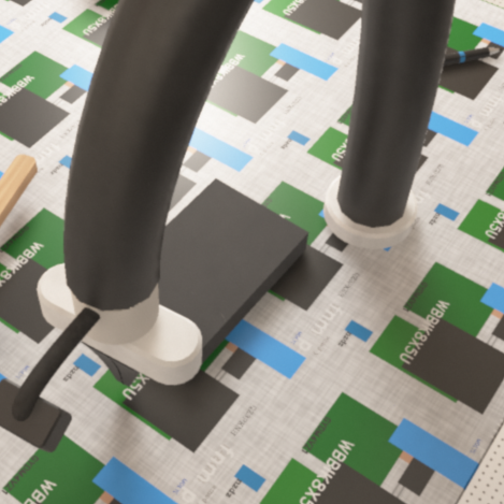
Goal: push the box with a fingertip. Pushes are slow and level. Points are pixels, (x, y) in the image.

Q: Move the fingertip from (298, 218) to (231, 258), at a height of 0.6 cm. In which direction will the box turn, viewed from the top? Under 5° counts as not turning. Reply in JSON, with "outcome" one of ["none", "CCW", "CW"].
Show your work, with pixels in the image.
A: In the image, it goes mostly left.
The center of mass is at (204, 270).
The push's line passes through the center of mass.
Pushing left, through the center of mass, slides it with almost no turn.
Answer: {"outcome": "none"}
